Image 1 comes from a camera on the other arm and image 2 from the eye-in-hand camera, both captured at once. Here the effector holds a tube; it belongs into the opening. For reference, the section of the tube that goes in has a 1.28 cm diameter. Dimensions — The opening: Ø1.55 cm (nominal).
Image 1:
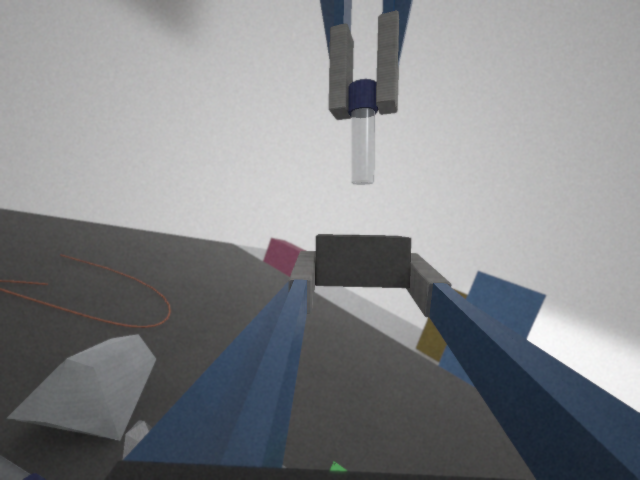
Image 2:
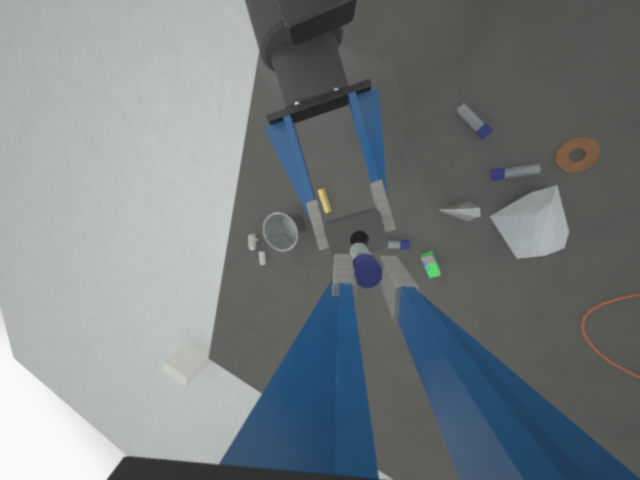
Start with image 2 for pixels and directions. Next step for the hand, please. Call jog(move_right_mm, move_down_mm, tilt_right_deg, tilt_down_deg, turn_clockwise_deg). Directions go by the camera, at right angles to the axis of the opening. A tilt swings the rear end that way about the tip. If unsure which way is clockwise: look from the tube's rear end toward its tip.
jog(2.7, -1.8, -1, 2, 0)
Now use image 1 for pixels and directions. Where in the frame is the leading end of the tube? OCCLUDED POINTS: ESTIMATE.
(362, 183)
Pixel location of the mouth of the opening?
(356, 235)
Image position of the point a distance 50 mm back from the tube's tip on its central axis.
(363, 90)
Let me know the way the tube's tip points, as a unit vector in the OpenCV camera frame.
[0.01, 1.00, 0.08]
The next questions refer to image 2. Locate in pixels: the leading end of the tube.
(358, 251)
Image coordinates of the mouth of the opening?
(359, 239)
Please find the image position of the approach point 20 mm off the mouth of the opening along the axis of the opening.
(361, 245)
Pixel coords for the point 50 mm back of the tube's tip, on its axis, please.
(367, 272)
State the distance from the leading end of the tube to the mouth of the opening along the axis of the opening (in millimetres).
29 mm
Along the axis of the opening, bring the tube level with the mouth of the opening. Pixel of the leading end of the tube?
(356, 241)
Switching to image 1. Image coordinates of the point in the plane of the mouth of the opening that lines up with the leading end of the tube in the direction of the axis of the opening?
(361, 235)
